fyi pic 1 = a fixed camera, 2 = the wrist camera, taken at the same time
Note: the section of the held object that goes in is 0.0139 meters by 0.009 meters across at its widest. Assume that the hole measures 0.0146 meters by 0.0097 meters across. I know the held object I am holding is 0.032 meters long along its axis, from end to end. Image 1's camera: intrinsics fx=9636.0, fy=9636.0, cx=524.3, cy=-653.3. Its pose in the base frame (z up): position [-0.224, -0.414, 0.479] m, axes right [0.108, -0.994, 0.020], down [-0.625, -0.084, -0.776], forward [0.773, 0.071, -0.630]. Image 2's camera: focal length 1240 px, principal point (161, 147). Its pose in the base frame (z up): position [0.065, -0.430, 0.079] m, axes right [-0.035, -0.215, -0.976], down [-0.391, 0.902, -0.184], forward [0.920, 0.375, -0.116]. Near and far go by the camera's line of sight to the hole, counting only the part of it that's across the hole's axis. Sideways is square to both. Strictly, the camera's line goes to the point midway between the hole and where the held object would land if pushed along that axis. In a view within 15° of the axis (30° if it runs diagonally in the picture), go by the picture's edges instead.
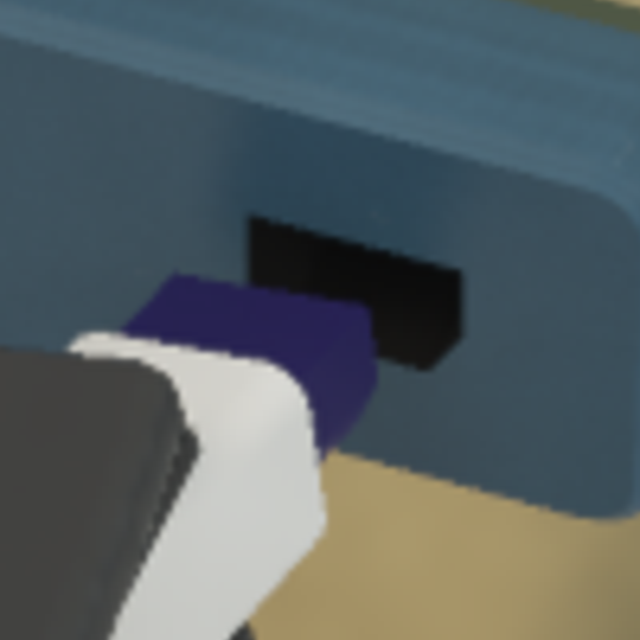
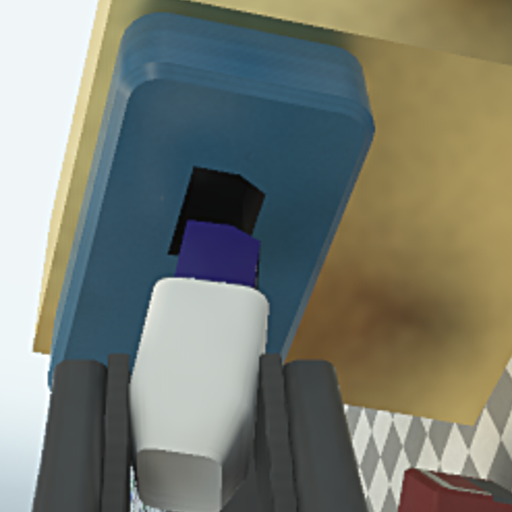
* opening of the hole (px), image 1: (354, 297)
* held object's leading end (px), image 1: (281, 348)
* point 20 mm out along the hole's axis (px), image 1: (239, 514)
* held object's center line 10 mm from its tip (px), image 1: (204, 432)
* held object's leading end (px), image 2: (223, 262)
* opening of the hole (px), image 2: (217, 218)
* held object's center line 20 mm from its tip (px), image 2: (197, 392)
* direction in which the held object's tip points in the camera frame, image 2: [0.18, -0.66, 0.73]
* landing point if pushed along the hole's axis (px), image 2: (222, 238)
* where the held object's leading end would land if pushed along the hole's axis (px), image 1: (307, 300)
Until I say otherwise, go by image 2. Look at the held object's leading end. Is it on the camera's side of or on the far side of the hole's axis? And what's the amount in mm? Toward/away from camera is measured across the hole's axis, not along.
3.4 mm to the far side
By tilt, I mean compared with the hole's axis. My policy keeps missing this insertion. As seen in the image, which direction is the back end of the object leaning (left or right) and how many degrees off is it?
Left, 10 degrees
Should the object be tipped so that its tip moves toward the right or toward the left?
Its tip should move toward the left.
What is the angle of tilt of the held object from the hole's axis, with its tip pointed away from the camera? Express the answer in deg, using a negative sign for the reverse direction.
-6
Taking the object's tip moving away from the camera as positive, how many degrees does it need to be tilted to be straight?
6°
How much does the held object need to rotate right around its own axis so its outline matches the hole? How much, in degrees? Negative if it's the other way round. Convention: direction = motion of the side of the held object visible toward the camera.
13
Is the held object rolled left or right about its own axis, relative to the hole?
left
